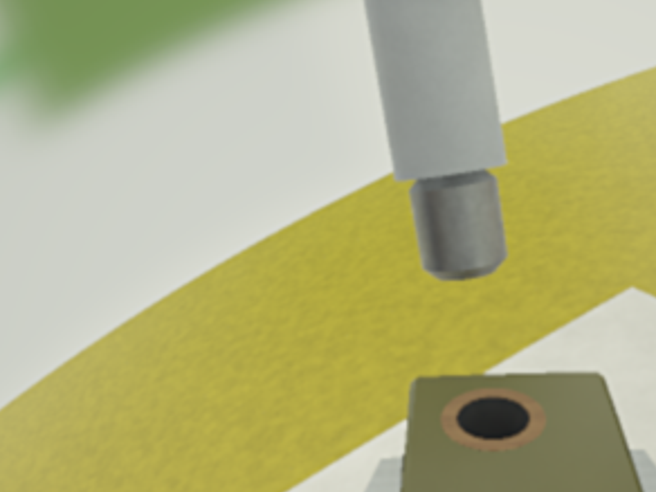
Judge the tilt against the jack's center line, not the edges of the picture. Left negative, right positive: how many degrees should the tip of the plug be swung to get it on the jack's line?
-7°
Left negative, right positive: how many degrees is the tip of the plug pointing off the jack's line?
7°
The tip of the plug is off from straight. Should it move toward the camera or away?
away
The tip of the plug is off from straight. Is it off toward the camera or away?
toward
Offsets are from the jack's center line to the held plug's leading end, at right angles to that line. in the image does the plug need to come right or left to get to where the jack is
right
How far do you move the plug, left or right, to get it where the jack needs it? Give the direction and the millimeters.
3.5 mm right
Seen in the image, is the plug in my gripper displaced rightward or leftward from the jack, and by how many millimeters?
Leftward, 3.5 mm
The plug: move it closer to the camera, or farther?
Farther
